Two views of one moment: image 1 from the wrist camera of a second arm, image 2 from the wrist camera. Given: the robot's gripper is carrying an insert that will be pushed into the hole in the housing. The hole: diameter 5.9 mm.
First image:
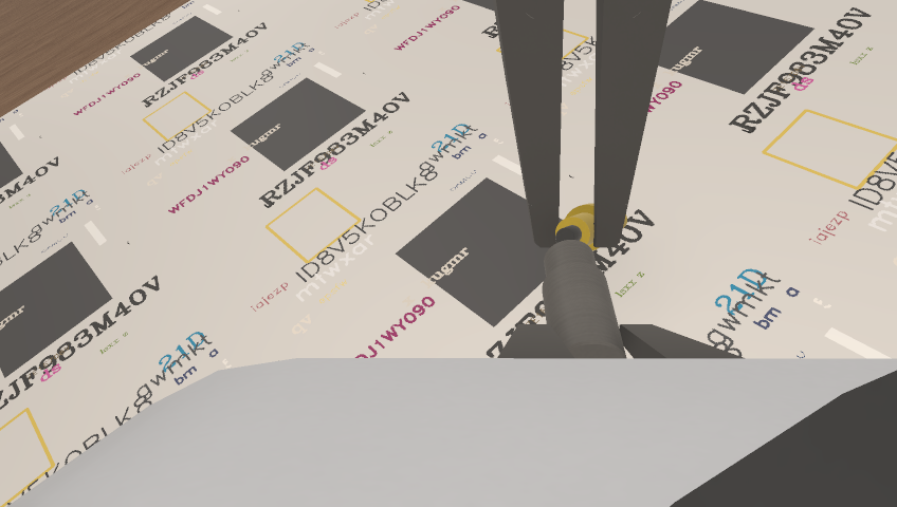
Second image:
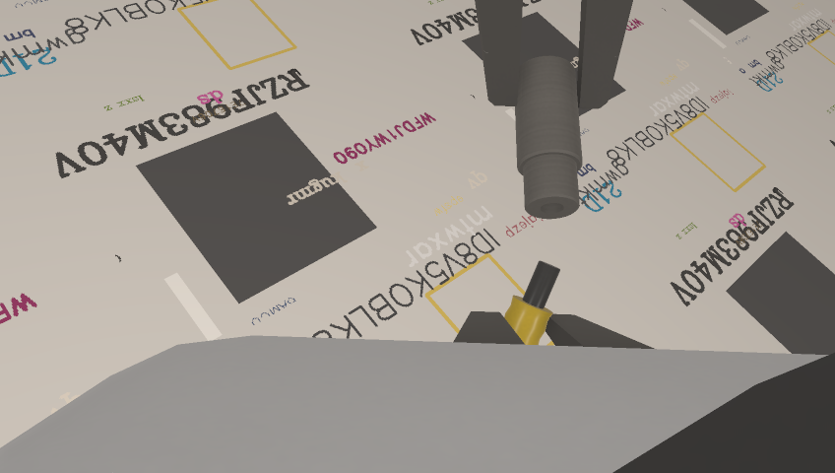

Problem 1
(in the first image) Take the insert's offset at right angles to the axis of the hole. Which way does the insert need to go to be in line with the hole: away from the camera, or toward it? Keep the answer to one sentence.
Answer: It needs to go toward the camera.
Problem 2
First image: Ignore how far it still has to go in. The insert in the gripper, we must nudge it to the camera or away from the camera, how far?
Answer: To the camera, 2.9 mm.
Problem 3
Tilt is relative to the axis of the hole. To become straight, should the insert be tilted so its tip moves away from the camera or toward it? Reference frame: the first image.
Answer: It should be tilted so its tip moves away from the camera.
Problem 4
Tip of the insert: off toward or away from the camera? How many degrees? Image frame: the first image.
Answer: Toward, 32.6°
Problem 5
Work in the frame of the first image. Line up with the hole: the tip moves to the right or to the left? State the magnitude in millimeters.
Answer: 0.0 mm
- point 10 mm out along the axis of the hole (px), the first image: (564, 237)
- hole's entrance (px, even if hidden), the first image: (568, 259)
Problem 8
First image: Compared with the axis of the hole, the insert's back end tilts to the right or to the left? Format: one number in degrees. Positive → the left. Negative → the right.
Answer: -13.3
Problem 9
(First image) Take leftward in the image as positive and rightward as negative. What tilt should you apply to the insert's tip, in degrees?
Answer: -13.3°
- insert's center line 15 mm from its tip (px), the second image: (525, 321)
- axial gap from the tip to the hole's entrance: 13.9 mm
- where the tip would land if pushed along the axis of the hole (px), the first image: (570, 267)
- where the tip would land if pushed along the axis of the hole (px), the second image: (547, 213)
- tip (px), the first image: (564, 237)
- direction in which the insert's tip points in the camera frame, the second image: [0.38, -0.92, -0.09]
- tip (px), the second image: (549, 264)
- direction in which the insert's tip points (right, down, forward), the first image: [-0.37, 0.12, -0.92]
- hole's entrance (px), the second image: (552, 208)
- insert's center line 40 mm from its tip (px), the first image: (590, 226)
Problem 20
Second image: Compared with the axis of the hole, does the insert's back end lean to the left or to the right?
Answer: left
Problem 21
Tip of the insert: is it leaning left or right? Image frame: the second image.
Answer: Right.
